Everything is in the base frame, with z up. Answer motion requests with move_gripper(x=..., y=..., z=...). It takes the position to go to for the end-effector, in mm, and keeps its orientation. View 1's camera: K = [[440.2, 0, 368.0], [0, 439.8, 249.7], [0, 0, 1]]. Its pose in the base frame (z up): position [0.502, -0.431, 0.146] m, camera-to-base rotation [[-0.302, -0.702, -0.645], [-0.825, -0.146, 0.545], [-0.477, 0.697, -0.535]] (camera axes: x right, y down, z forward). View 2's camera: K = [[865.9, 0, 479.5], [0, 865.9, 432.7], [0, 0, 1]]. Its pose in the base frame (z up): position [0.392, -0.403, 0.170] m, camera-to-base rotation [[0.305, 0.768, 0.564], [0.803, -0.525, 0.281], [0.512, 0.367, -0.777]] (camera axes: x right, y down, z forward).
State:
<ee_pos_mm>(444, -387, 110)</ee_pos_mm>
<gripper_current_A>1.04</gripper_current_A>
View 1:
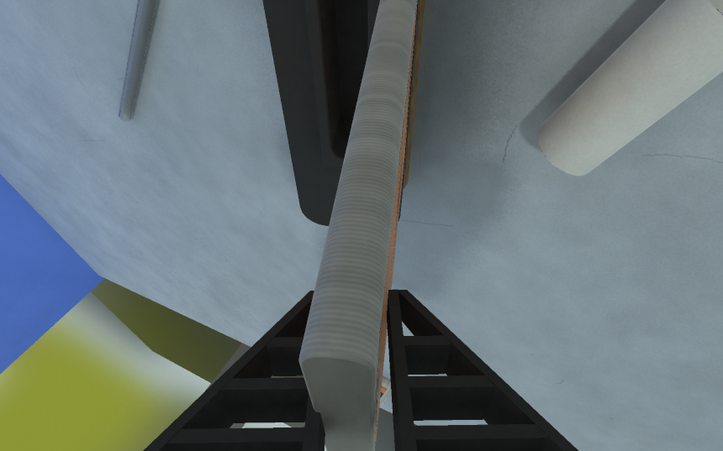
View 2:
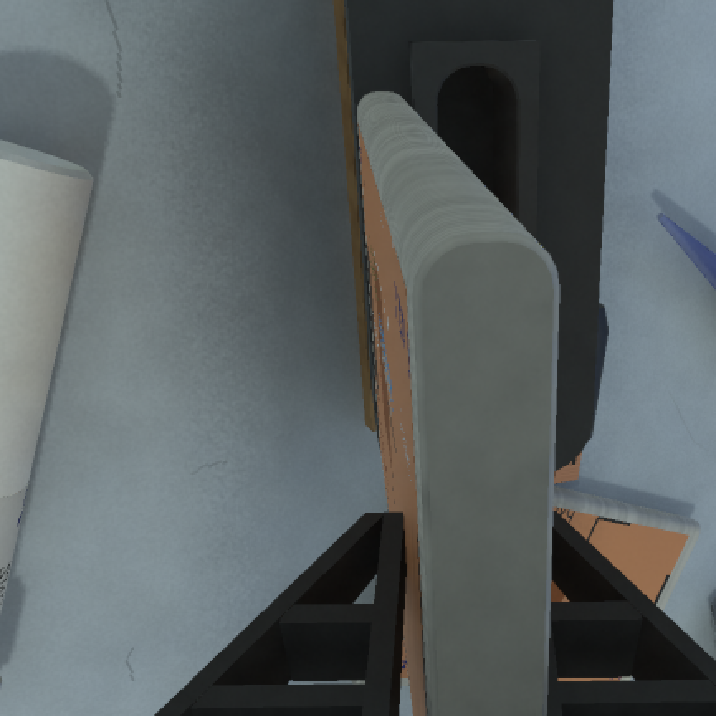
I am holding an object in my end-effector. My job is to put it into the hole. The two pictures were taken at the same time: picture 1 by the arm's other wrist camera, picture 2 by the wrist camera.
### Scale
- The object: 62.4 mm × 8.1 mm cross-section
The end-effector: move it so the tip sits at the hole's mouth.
move_gripper(x=449, y=-372, z=113)
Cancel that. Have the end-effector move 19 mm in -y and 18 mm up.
move_gripper(x=444, y=-406, z=128)
